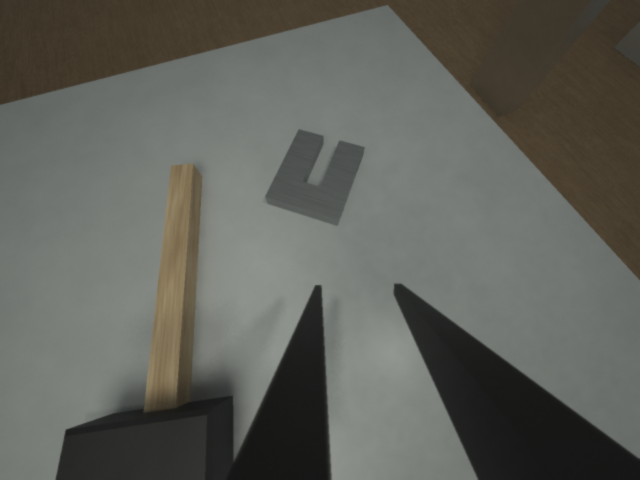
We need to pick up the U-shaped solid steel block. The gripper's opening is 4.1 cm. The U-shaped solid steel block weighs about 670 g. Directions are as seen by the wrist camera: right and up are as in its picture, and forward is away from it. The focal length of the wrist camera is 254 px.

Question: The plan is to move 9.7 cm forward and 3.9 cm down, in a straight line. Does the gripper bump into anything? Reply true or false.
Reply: true

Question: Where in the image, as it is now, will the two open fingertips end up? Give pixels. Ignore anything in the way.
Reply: (320, 311) and (363, 310)

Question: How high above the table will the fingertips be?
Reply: -1.6 cm
